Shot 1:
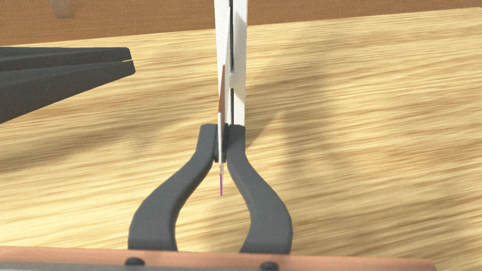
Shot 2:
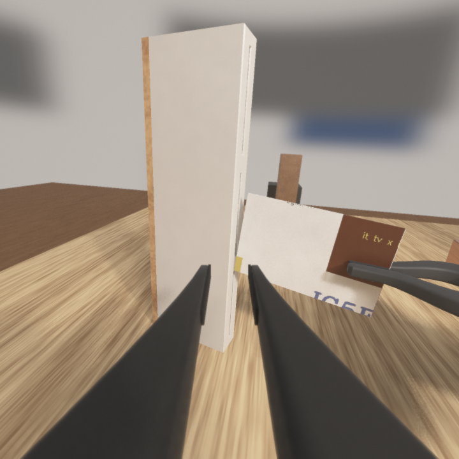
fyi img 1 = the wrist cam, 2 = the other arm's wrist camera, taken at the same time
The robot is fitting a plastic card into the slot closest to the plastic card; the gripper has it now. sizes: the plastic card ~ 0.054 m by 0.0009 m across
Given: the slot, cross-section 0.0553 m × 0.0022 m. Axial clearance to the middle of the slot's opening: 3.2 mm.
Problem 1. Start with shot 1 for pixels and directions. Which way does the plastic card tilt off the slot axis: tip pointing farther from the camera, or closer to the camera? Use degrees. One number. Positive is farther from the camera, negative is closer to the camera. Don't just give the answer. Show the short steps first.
If it were straight, the plastic card would be seen about 26° from end-on
It's seen about 31° from end-on
Its back end leans 31 - 26 = 5° farther from the camera, so its tip points closer to the camera
Final answer: -5

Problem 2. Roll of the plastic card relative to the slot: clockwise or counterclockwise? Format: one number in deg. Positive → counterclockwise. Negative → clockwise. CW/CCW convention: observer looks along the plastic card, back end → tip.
-2

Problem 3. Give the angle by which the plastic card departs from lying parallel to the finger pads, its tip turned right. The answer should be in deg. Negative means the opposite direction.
-1

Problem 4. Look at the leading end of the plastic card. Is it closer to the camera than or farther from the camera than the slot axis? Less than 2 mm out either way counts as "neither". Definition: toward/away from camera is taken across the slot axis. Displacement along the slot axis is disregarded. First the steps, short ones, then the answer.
Shot 1: tip at (228, 50), slot at (231, 32)
Shot 2: tip at (240, 233), slot at (238, 217)
Let g be the gap along the axis, d the offset away from shot 1's camera, and s the offset to the right in shot 1
s ≈ -0.1 mm
In shot 1 it looks 10.8 mm out along the axis: 0.38 g + 0.92 d = 10.8
In shot 2 it looks 3.4 mm out along the axis: 0.94 g + 0.05 d + 0.35 s = 3.4
Solving: g = 3.1 mm, d = 10.5 mm
Final answer: farther

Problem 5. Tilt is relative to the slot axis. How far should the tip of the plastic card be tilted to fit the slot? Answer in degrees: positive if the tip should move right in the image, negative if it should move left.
+2°

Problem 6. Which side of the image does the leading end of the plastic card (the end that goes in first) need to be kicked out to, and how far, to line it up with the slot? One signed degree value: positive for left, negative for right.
-2°

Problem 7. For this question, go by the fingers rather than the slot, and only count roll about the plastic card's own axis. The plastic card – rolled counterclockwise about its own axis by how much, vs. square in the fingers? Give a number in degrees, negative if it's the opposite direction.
-2
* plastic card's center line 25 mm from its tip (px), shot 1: (227, 74)
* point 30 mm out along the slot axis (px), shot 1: (228, 55)
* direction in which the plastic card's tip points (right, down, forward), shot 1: [0.01, -0.73, 0.68]
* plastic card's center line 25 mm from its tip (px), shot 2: (277, 244)
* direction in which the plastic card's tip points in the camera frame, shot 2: [-0.91, -0.26, 0.33]
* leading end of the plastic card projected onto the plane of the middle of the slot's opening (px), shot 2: (236, 232)
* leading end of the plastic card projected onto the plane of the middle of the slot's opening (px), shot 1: (229, 48)

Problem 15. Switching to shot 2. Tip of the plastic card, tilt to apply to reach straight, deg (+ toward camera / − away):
-2°

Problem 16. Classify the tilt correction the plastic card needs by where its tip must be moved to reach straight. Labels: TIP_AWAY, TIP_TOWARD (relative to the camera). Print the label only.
TIP_AWAY
